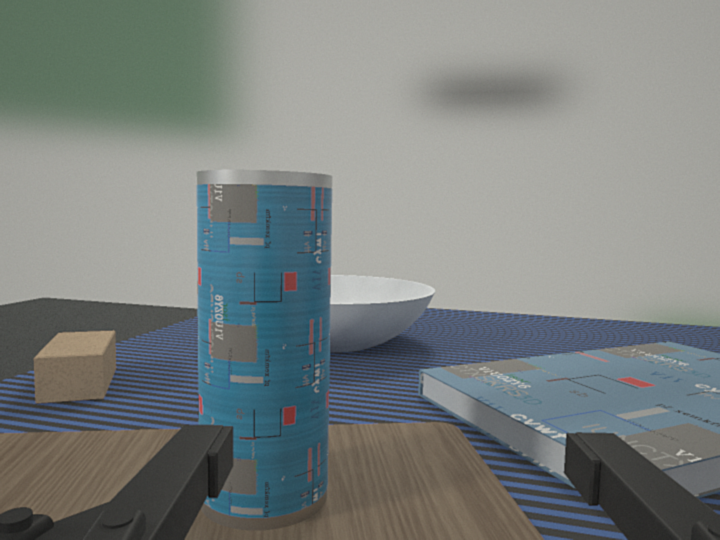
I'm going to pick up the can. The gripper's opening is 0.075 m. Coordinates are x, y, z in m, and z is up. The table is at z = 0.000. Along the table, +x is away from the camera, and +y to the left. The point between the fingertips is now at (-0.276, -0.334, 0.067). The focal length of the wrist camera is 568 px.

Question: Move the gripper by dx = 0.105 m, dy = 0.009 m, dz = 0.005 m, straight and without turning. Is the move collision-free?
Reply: No

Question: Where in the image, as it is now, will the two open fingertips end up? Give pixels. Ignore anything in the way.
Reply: (267, 328) and (450, 332)

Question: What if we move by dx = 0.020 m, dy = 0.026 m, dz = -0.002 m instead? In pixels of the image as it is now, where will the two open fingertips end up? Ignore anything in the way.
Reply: (153, 417) and (438, 423)

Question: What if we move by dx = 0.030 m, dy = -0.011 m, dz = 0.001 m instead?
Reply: (296, 397) and (565, 403)

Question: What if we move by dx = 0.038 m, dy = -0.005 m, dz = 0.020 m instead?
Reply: (281, 324) and (539, 330)

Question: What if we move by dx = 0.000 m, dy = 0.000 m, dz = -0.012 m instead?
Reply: (233, 494) and (561, 501)

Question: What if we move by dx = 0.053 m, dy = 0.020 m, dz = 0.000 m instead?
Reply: (207, 375) and (441, 380)

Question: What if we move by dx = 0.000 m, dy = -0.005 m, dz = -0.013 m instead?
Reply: (254, 502) and (581, 508)
